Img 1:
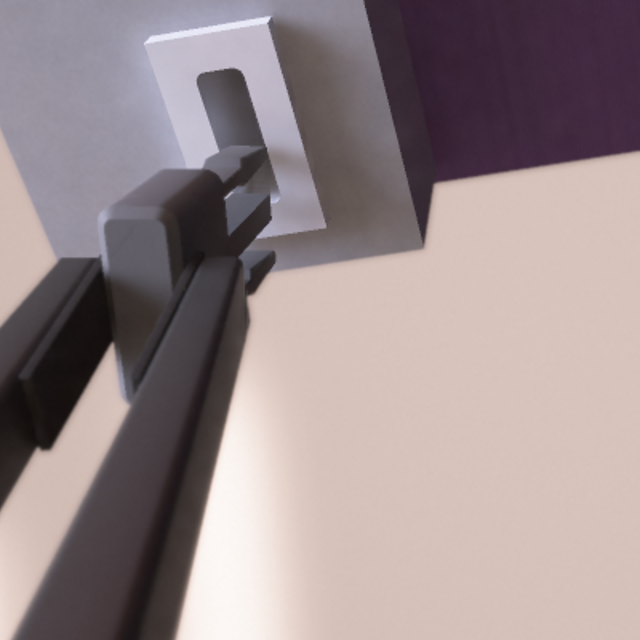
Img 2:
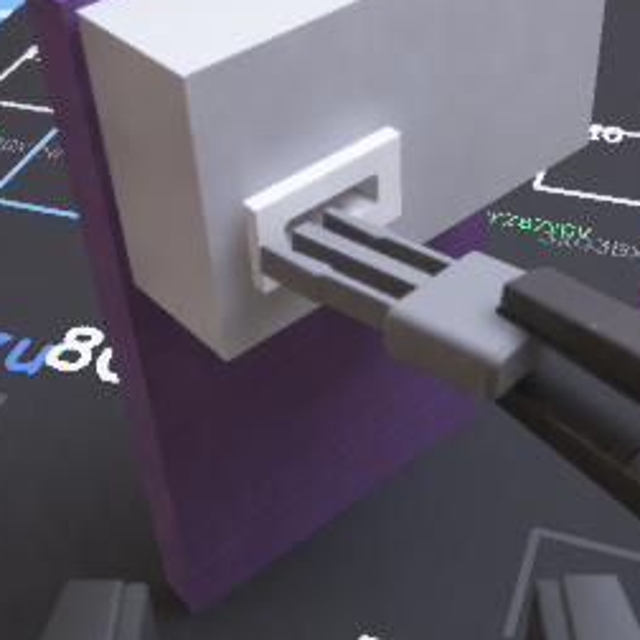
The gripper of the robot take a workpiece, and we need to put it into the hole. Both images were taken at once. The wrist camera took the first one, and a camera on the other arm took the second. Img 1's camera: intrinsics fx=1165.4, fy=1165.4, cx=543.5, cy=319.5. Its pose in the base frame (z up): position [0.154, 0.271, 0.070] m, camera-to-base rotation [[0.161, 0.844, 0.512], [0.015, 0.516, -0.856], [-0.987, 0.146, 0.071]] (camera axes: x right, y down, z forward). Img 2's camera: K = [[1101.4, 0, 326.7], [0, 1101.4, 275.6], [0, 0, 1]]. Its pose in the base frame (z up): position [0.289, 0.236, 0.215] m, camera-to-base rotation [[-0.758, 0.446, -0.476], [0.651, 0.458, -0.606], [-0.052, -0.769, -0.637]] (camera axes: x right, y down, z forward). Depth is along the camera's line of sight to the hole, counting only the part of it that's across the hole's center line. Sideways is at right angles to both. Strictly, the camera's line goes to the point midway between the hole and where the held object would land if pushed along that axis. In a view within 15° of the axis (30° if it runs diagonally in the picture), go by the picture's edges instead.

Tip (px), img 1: (252, 205)
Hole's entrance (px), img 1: (239, 139)
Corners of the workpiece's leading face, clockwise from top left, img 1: (228, 145), (267, 146), (276, 263), (239, 262)
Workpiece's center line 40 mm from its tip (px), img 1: (146, 313)
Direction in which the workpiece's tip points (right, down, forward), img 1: [0.03, -0.36, 0.93]
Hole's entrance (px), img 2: (333, 213)
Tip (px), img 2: (296, 239)
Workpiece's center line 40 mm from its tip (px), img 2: (535, 346)
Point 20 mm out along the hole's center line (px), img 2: (426, 273)
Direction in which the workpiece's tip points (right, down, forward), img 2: [-0.78, -0.36, 0.52]
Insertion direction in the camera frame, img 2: [-0.65, -0.46, 0.61]
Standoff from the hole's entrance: 1.6 mm
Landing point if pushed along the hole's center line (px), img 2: (289, 234)
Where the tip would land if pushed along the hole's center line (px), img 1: (255, 200)

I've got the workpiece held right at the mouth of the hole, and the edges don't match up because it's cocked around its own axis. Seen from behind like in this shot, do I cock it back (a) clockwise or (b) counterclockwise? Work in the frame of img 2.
b

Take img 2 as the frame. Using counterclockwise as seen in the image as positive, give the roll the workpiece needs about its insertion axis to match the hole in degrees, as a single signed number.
10

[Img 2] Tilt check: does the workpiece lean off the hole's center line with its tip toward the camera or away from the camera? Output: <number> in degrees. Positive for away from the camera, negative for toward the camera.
-6

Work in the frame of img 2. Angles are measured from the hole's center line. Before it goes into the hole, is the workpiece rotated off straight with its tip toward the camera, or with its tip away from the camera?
It's rotated with its tip toward the camera.

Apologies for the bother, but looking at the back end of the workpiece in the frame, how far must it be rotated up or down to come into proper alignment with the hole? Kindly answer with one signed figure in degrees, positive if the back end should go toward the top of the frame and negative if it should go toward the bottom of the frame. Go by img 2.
-9°

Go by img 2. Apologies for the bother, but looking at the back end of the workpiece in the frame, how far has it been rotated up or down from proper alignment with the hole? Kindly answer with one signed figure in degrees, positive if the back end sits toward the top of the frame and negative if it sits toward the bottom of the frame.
+9°

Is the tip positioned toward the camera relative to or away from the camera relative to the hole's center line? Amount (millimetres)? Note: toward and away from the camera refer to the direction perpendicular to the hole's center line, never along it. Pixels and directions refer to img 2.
Toward, 5.7 mm

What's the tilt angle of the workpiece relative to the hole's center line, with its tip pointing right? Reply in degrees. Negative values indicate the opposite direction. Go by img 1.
7

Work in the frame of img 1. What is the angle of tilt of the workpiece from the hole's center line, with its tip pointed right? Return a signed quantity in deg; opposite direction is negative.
7

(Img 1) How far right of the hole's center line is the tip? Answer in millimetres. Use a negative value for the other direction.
5.1

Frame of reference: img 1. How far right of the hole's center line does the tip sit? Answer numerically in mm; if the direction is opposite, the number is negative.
5.1
